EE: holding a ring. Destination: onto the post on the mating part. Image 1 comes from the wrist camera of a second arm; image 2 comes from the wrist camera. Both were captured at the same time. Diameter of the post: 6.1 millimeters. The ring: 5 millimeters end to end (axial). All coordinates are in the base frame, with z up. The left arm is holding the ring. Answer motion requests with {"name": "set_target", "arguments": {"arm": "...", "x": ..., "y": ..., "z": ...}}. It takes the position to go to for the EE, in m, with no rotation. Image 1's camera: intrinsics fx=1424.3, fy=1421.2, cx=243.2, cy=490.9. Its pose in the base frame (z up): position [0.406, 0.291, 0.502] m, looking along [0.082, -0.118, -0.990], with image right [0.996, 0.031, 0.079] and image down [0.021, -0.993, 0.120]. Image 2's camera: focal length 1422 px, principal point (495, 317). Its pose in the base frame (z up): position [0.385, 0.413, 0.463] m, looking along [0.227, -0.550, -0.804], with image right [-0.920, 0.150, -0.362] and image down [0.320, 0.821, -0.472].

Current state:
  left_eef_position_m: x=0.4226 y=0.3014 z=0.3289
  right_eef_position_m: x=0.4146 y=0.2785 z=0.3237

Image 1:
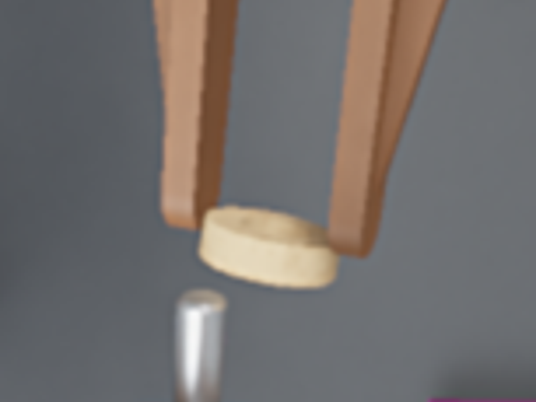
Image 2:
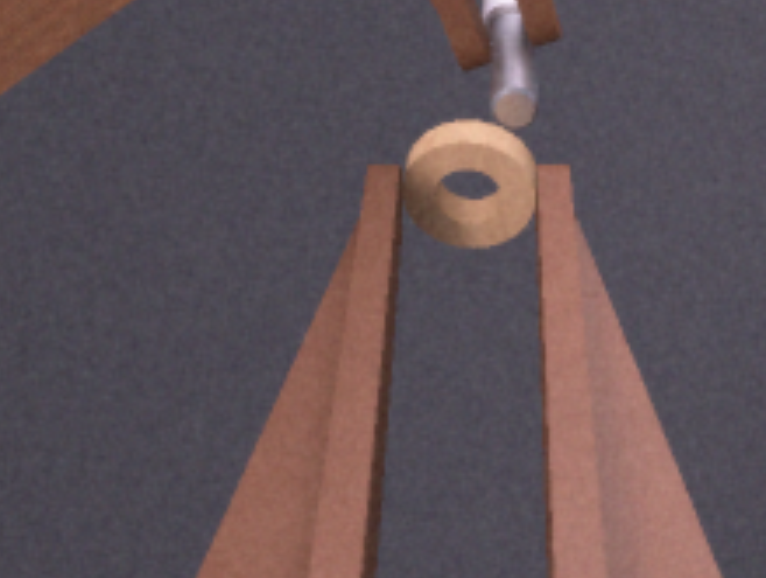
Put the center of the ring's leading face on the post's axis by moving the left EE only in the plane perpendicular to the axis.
{"name": "set_target", "arguments": {"arm": "left", "x": 0.4146, "y": 0.2995, "z": 0.3334}}
